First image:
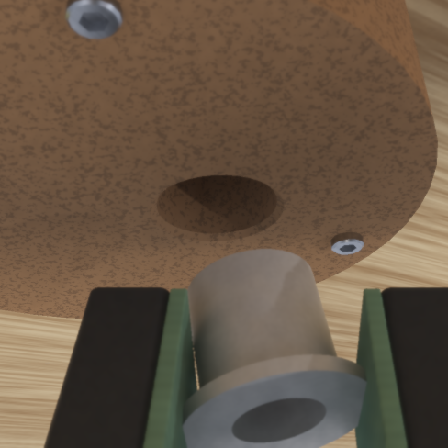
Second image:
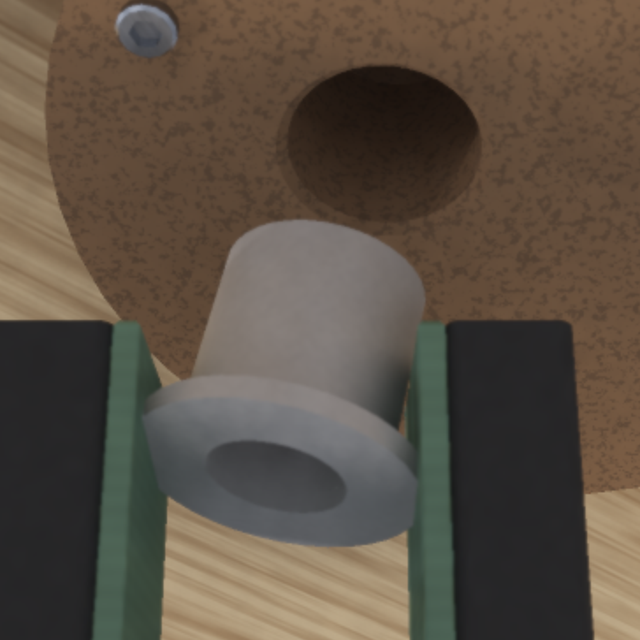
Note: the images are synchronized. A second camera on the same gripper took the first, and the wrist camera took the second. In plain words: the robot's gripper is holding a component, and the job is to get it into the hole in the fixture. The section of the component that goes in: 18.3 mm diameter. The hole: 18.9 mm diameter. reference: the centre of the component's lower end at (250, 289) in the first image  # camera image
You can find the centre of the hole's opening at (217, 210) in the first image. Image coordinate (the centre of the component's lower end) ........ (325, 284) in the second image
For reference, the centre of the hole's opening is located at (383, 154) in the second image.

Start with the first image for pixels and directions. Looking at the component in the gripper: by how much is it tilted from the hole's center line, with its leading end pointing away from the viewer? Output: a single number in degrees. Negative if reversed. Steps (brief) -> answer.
Leading end at (250, 289)
10 mm back along its center line: (264, 350)
If it were straight, that would be at (255, 357)
The difference has a component of 4.5 px toward the viewer
At about 2.37 px/mm, that's 4.5 / 2.37 = 1.9 mm
Its tail end leans asin(1.9 / 10) = 11° that way, so its leading end points away from the viewer
So: 11
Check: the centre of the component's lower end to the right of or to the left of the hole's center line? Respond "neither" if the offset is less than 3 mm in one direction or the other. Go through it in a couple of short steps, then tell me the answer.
Leading end at (250, 289), hole at (217, 210)
Gap along the axis ≈ 15.1 mm
Pushed straight in, it lands at (244, 197)
Its miss has a component of 27.3 px to the right
Scale that way ≈ 6.48 px/mm
Offset = 27.3 / 6.48 = 4.2 mm
So: right
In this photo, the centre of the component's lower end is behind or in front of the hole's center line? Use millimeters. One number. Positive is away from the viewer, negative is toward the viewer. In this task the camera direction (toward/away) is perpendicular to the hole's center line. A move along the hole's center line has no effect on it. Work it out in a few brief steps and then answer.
The first image: leading end at (250, 289), hole at (217, 210)
The second image: leading end at (325, 284), hole at (383, 154)
Let g be the gap along the axis, d the offset away from the first image's camera, and s the offset to the right in the first image
s ≈ 4.2 mm
In the first image it looks 11.4 mm out along the axis: 0.87 g + 0.49 d - 0.01 s = 11.4
In the second image it looks 12.2 mm out along the axis: 0.61 g - 0.79 d + 0.02 s = 12.2
Solving: g = 15.2 mm, d = -3.6 mm
So: -3.6
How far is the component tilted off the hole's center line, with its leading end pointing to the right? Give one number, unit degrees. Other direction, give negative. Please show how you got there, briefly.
Leading end at (250, 289)
10 mm back along its center line: (264, 350)
If it were straight, that would be at (255, 357)
The difference has a component of 8.7 px to the right
At about 7.47 px/mm, that's 8.7 / 7.47 = 1.2 mm
Its tail end leans asin(1.2 / 10) = 7° that way, so its leading end points to the left
So: -7
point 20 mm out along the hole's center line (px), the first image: (223, 332)
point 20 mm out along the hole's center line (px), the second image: (370, 297)
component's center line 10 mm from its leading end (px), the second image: (301, 377)
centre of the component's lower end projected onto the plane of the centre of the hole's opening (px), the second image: (339, 179)
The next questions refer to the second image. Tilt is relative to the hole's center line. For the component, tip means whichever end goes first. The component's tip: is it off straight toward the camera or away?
Toward, by 11°.
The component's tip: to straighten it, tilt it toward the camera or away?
Away, by 11°.
